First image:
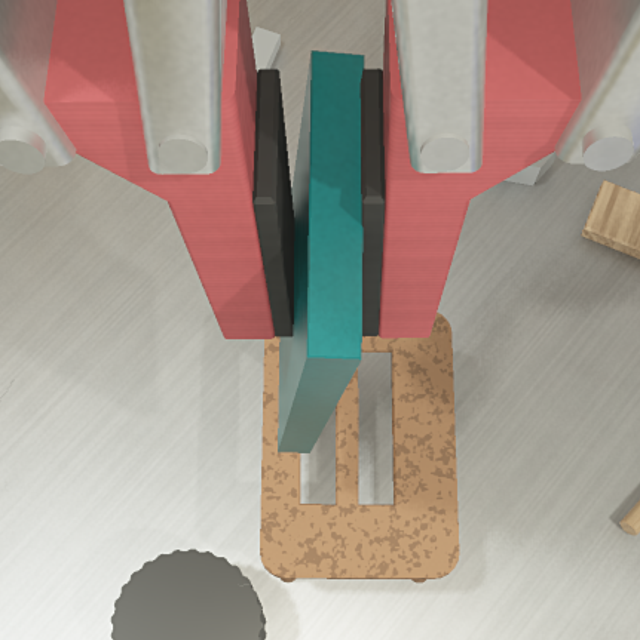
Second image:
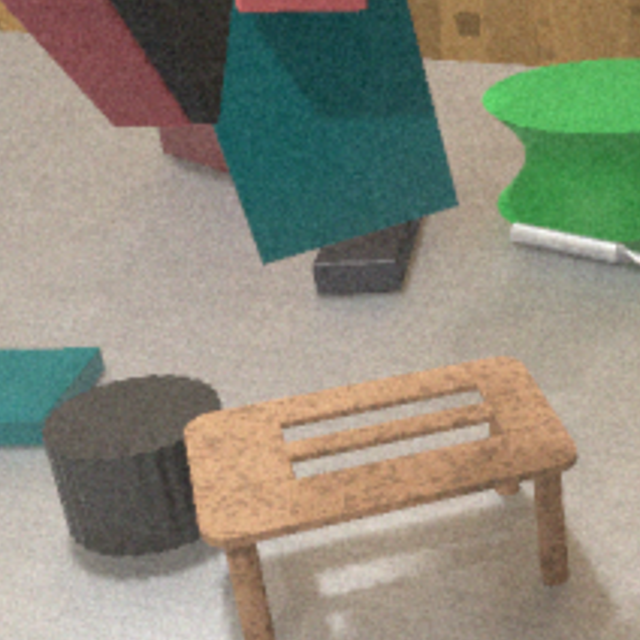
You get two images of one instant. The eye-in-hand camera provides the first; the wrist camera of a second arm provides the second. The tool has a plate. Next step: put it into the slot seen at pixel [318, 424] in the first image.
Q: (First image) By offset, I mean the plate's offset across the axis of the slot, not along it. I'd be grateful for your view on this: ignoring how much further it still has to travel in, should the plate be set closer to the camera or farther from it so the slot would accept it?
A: closer
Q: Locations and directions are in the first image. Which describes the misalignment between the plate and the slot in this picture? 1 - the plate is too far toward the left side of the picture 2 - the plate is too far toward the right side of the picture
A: 1
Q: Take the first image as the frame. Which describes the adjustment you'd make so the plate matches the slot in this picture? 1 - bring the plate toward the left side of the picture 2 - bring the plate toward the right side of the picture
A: 2
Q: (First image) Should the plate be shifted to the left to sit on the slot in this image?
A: No
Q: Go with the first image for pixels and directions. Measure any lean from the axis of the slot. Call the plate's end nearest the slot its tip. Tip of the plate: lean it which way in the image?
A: Right
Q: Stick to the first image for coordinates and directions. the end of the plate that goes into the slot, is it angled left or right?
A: left
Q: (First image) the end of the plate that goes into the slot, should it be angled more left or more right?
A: right
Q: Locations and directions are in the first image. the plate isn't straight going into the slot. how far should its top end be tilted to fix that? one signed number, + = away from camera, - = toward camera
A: +8.6°
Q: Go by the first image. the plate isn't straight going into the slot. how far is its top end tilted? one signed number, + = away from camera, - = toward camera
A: -8.6°
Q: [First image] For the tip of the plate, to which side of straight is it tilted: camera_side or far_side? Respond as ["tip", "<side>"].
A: ["tip", "far_side"]
